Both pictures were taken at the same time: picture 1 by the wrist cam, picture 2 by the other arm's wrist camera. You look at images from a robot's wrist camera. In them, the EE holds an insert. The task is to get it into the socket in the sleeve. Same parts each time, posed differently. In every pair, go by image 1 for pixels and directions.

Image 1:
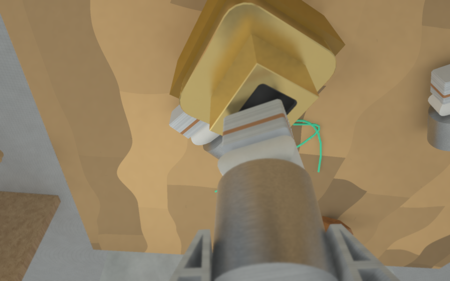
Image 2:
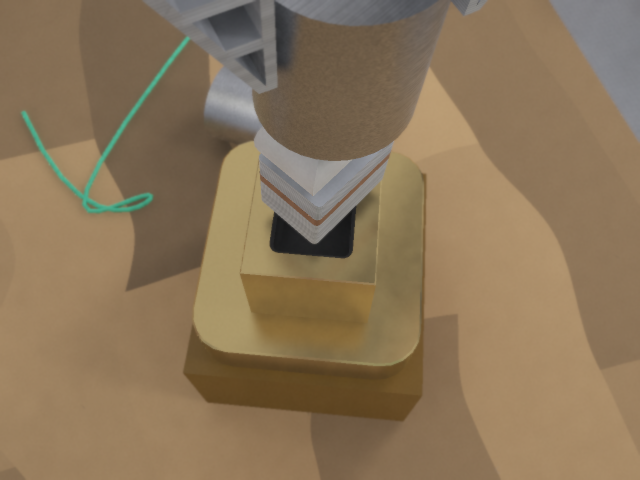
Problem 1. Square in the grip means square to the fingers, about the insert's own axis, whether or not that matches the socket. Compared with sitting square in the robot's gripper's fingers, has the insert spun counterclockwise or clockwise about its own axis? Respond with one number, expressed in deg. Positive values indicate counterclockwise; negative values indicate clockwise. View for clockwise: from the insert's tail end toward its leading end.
23
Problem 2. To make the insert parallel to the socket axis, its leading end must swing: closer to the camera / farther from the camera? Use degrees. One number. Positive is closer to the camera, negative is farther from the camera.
3
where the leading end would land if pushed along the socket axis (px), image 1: (256, 116)

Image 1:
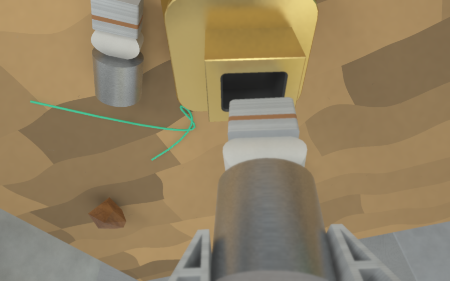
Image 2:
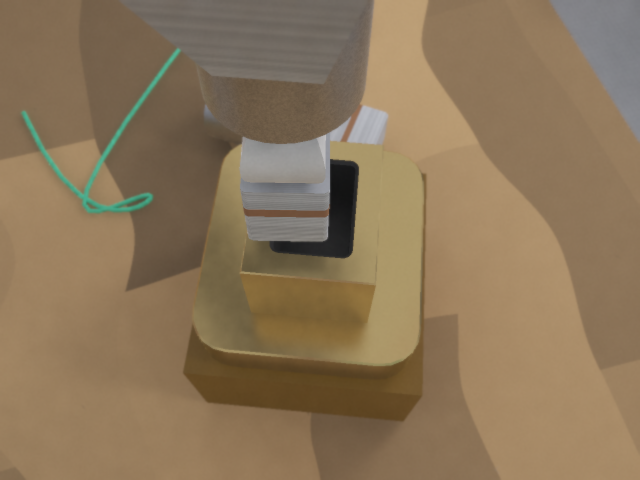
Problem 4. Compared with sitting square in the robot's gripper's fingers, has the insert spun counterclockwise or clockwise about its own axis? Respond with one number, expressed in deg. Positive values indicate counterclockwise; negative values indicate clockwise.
5
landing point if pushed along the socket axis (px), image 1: (258, 103)
